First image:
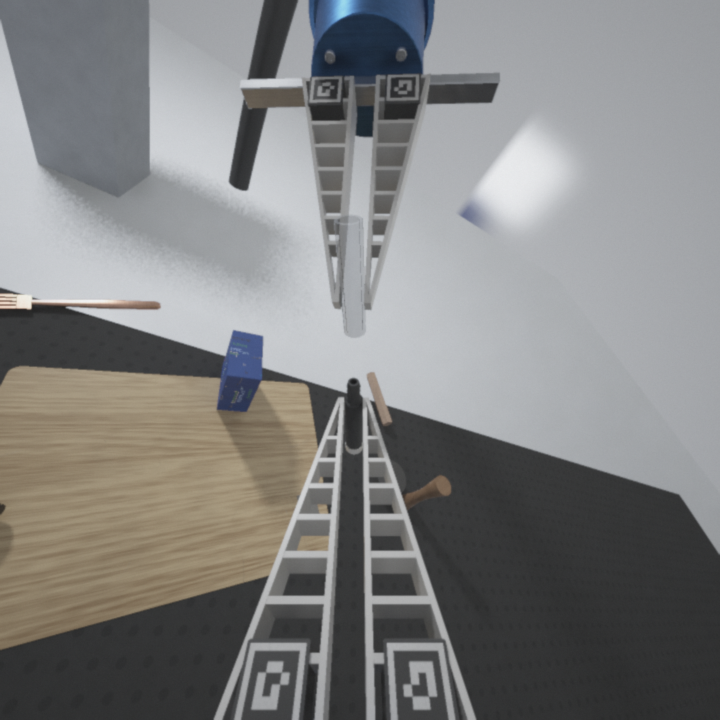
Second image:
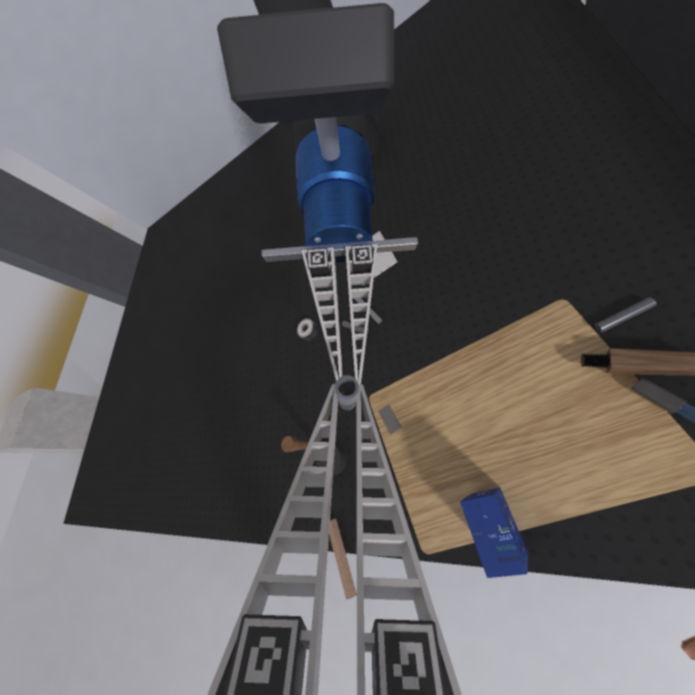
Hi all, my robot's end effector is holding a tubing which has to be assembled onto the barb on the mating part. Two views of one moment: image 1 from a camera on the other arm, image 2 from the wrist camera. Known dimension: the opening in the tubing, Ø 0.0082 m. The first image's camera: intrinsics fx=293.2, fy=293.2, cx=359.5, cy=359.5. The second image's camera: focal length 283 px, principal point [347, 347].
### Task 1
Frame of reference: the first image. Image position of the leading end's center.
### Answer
[354, 331]
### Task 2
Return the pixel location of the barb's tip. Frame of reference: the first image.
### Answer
[353, 381]
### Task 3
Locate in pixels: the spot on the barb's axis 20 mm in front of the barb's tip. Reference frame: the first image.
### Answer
[353, 353]
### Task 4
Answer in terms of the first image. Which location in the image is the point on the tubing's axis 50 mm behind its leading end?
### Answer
[348, 228]
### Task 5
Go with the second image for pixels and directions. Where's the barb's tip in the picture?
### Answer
[348, 387]
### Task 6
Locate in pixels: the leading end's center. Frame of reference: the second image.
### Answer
[347, 401]
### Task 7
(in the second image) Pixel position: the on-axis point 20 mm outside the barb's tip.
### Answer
[347, 383]
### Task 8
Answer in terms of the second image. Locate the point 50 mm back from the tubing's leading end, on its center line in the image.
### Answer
[346, 388]
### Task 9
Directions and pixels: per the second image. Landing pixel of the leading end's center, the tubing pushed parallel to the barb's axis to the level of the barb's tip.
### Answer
[349, 404]
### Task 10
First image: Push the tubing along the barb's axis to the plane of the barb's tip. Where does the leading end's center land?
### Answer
[355, 366]
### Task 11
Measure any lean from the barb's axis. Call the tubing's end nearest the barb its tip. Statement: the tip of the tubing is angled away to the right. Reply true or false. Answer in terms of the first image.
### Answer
true
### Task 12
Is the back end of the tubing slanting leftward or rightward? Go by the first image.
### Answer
It slants leftward.
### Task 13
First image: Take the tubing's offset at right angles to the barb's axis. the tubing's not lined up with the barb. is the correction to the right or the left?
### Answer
to the left
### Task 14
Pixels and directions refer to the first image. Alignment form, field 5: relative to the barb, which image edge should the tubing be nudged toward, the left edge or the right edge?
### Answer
Left edge
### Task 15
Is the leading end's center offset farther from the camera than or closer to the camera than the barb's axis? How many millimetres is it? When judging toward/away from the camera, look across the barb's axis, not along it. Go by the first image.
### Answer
Farther, 11.9 mm
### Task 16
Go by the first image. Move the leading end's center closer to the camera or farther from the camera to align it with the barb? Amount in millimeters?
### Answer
Closer, 11.9 mm
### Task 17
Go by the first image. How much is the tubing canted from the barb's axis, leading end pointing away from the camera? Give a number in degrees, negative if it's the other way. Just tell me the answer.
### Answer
1.1
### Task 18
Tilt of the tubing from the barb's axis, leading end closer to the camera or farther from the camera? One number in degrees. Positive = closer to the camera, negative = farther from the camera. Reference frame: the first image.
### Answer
-1.1
